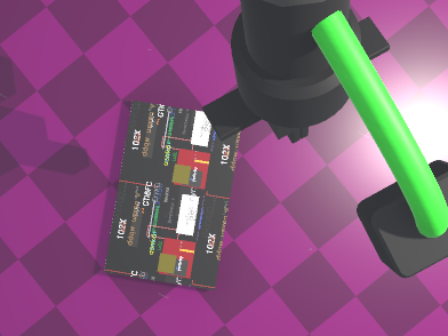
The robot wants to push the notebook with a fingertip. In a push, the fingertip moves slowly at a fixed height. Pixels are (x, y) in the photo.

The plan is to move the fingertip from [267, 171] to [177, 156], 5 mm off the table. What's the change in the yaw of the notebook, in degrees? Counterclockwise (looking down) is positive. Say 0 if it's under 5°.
29
